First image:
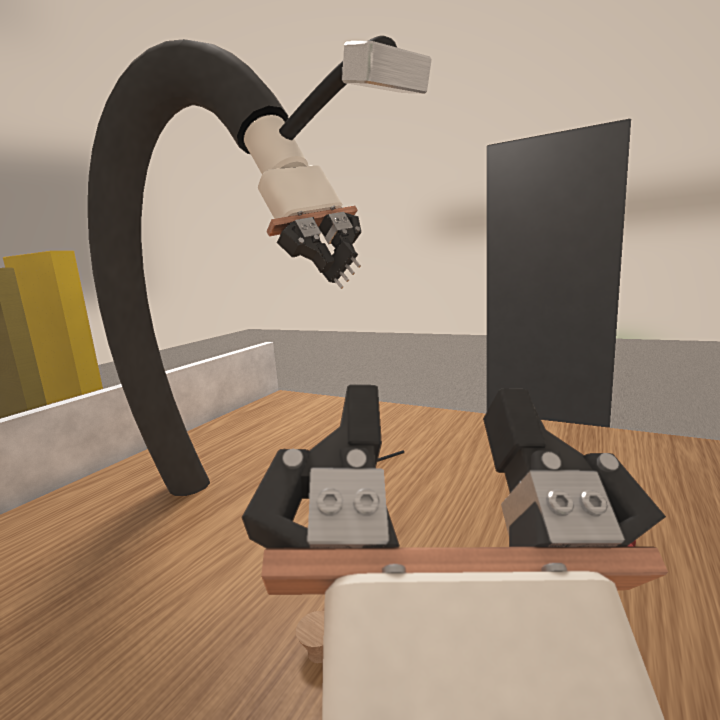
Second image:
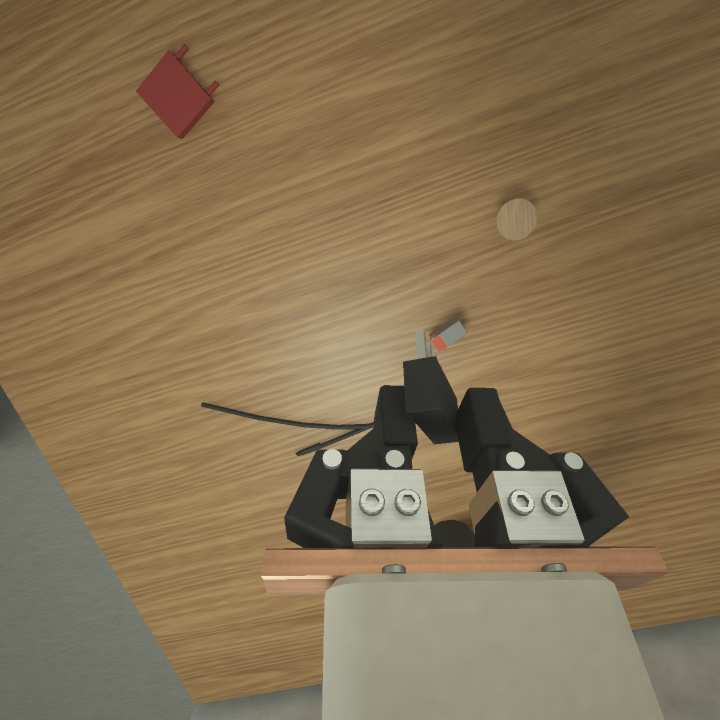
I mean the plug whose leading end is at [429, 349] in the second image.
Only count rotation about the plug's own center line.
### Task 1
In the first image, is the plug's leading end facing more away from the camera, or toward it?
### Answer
toward
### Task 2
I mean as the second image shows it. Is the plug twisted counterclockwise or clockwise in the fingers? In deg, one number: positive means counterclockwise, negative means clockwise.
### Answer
26
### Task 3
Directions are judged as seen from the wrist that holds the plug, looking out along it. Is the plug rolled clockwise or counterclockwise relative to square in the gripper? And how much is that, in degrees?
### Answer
counterclockwise, 26 deg
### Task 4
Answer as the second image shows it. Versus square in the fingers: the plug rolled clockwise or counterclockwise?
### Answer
counterclockwise
